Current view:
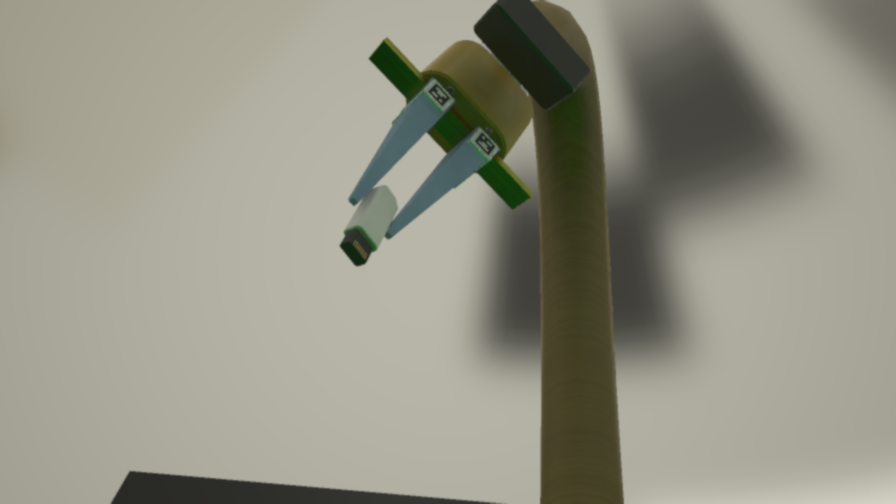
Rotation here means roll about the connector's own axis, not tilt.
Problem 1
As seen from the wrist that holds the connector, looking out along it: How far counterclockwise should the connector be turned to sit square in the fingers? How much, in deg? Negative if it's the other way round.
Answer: -18
